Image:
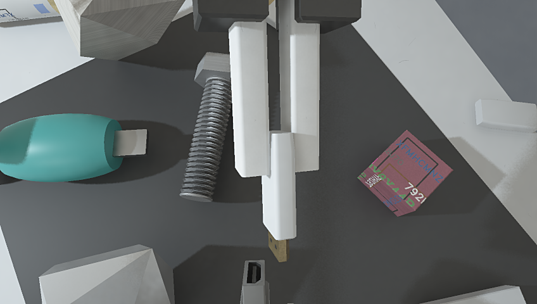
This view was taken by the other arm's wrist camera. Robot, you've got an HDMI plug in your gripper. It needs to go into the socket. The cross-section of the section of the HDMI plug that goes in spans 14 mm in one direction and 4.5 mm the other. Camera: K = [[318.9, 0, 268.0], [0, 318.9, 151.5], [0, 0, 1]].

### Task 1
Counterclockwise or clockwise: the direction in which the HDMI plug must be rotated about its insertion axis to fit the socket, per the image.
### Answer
clockwise
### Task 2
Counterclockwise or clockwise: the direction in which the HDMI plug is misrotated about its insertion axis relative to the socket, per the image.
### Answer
counterclockwise
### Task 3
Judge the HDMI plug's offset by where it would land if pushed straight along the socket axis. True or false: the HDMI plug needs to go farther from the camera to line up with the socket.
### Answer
True
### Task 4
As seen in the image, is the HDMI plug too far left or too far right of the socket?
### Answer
Too far right
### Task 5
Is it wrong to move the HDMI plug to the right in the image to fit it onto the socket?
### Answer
Yes
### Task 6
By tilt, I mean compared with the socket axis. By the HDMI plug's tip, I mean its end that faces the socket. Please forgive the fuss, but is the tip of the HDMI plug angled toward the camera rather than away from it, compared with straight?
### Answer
Yes
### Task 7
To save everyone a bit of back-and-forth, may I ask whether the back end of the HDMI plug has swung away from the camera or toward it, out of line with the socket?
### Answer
Away
